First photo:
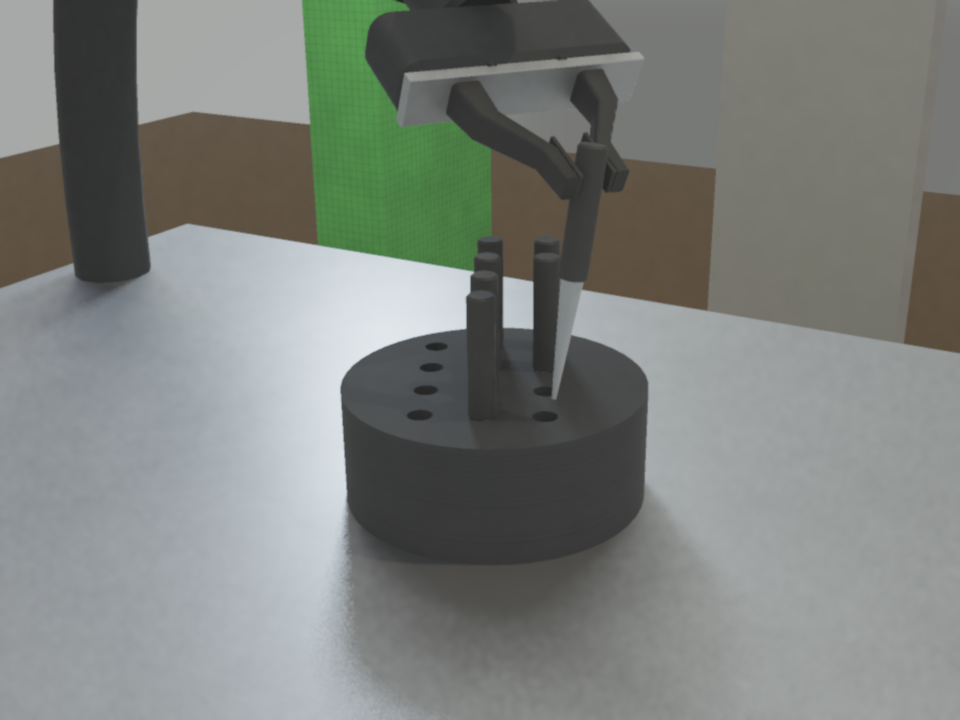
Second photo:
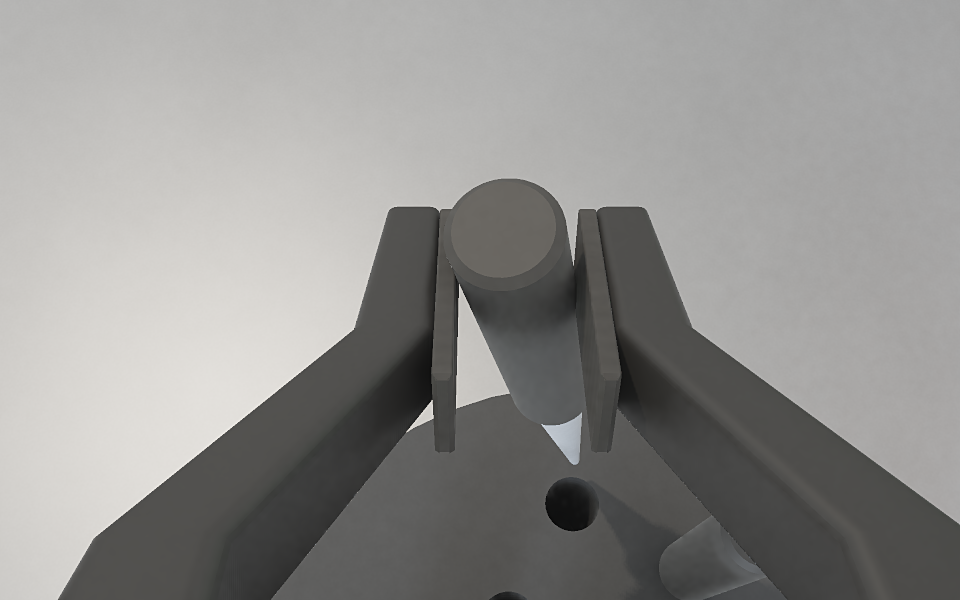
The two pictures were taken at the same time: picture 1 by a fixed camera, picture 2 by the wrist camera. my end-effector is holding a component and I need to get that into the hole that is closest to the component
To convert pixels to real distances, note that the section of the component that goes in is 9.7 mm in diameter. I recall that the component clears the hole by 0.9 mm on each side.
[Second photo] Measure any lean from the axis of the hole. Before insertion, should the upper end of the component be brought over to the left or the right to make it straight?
right

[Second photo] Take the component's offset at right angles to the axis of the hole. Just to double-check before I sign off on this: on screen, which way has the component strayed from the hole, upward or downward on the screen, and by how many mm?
Upward, 7.0 mm
